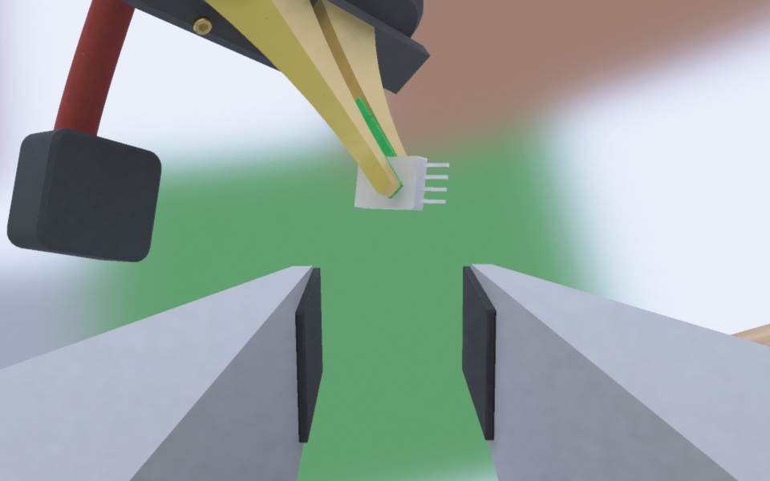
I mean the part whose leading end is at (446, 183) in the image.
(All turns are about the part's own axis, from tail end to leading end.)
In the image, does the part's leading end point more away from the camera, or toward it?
toward

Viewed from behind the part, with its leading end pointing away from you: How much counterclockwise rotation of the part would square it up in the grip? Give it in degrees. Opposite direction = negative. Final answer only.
5

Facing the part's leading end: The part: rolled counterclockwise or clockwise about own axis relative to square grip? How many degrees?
counterclockwise, 5°
